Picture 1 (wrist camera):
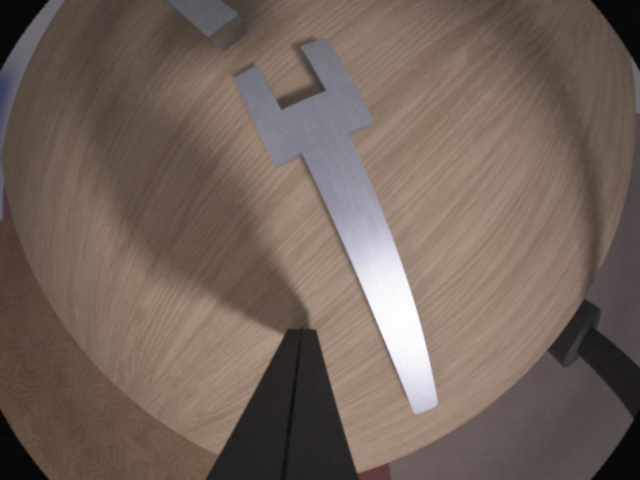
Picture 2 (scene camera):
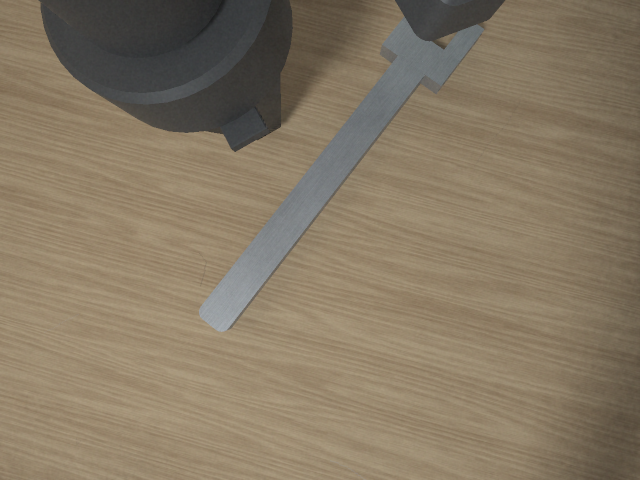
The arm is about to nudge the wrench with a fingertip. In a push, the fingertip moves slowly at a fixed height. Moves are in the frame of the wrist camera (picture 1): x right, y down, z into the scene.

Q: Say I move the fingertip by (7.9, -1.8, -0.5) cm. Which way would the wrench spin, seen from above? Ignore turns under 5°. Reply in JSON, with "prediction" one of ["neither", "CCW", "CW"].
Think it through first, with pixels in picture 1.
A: The push goes from (302, 337) to (444, 302).
In picture 1, it goes mostly right.
The center of mass is at (380, 273).
The push's line passes below the center of mass.
Pushing right, below the center of mass, turns it counterclockwise.
Answer: {"prediction": "CCW"}
